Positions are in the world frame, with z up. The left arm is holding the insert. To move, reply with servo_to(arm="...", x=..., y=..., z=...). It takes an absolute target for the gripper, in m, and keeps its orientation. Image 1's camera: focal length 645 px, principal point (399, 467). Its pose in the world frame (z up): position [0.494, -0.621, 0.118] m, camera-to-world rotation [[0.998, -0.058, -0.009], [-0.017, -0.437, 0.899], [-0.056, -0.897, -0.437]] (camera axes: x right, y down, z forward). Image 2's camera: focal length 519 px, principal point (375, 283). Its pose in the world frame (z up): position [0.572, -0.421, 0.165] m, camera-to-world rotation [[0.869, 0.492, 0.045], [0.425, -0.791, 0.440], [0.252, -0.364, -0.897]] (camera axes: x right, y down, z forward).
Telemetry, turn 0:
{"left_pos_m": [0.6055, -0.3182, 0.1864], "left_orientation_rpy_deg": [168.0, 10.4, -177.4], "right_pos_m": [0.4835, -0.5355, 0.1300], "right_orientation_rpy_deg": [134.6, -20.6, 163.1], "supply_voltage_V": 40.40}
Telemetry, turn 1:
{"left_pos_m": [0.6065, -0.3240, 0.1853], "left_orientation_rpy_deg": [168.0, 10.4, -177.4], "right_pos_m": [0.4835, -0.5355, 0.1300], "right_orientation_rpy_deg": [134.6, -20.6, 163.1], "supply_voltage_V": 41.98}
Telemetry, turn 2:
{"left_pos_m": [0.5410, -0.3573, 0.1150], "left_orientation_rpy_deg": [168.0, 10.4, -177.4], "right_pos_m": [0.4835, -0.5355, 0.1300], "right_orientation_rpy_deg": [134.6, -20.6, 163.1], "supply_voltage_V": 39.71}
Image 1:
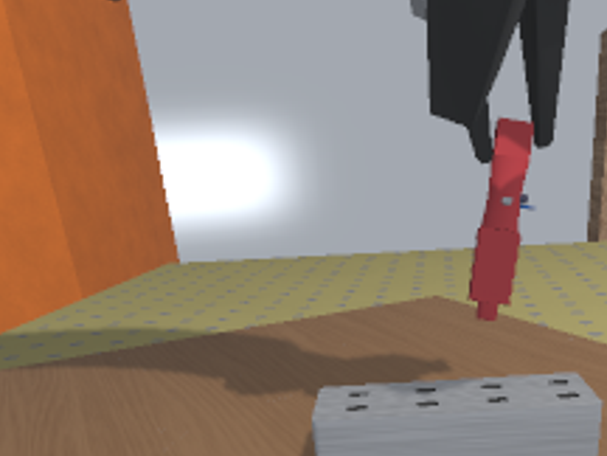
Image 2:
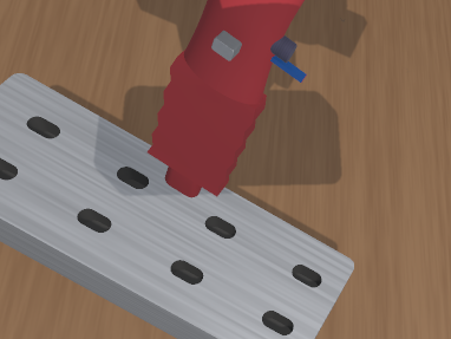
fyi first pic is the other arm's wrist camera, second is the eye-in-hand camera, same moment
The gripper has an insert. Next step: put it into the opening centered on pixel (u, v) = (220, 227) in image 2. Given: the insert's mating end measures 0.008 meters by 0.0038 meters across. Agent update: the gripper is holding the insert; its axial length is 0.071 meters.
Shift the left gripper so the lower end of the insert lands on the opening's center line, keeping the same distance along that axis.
servo_to(arm="left", x=0.5448, y=-0.3485, z=0.1150)
